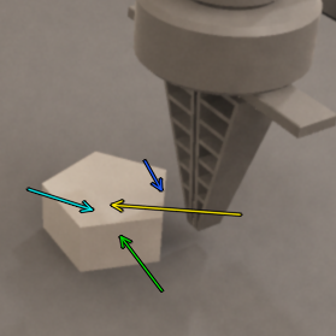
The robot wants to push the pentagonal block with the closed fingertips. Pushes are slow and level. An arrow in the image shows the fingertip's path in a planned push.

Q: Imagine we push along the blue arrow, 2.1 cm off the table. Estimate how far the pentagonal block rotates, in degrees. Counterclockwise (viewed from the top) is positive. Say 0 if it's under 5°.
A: -27
